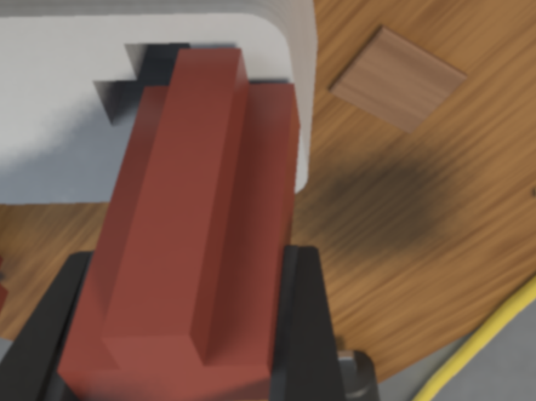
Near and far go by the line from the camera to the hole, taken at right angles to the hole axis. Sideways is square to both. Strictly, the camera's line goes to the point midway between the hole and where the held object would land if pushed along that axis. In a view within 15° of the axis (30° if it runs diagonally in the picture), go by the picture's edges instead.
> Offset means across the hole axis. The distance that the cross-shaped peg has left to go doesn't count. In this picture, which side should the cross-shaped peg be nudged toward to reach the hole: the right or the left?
It should be nudged toward the left.
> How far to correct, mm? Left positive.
9 mm
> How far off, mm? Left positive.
-9 mm
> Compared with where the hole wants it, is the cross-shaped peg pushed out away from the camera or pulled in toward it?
Pulled in
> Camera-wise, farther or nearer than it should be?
Nearer
